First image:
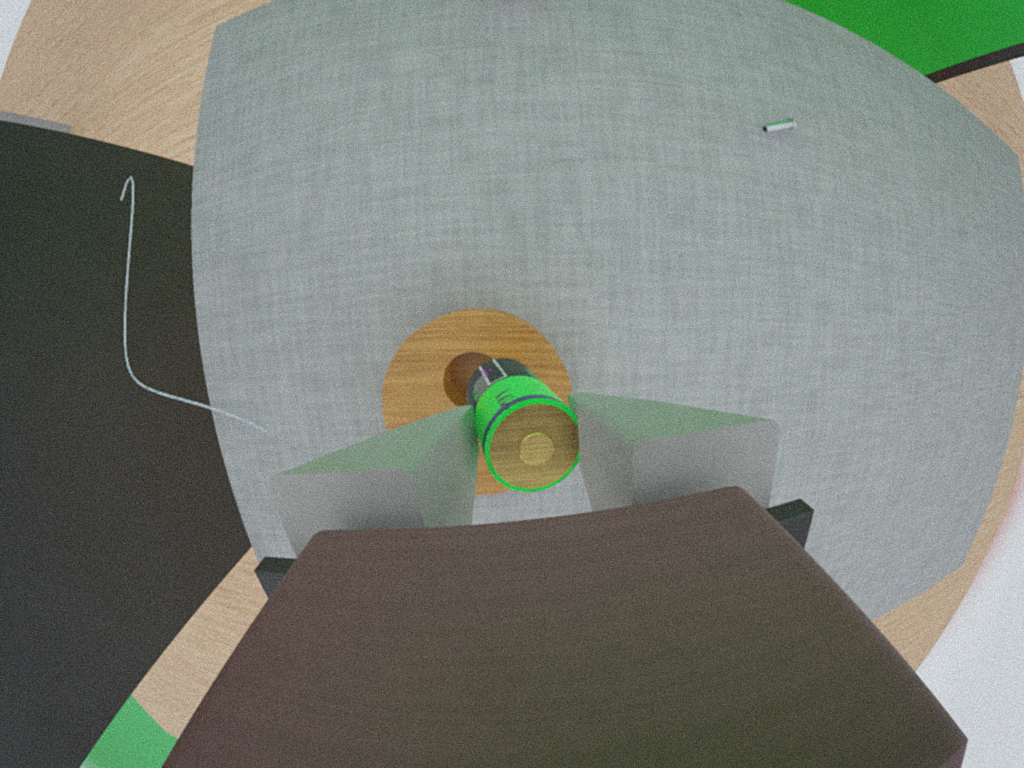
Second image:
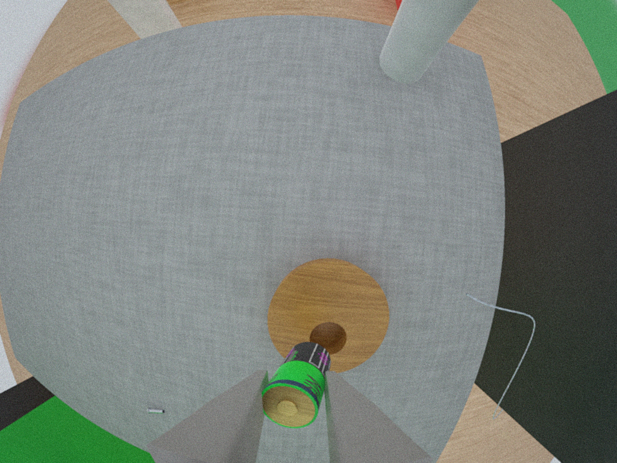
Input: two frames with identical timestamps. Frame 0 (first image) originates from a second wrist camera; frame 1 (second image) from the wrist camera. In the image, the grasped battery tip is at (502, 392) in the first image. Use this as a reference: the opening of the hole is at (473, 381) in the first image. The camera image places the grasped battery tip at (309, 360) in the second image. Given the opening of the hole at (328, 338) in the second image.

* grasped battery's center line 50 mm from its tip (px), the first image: (527, 434)
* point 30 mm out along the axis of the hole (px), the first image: (467, 396)
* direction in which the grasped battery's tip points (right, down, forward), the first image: [-0.20, -0.27, 0.94]
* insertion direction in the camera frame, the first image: [0.00, -0.24, 0.97]
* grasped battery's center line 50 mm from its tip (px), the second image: (292, 397)
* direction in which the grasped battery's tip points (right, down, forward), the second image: [0.19, 0.06, 0.98]
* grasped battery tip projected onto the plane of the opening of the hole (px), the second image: (309, 340)
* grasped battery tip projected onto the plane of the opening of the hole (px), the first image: (503, 375)
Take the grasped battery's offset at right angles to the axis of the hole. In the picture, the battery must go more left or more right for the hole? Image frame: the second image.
More right
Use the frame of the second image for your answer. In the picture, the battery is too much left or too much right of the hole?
Too much left
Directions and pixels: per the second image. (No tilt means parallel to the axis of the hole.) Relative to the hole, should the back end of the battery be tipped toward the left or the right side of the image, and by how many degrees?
Toward the right side, 11 degrees
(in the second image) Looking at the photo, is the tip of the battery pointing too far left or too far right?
It's pointing too far right.
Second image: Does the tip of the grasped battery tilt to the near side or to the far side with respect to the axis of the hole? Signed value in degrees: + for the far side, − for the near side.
4
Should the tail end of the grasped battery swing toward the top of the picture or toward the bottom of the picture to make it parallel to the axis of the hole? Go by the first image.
up
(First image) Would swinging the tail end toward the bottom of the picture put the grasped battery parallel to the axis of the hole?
no
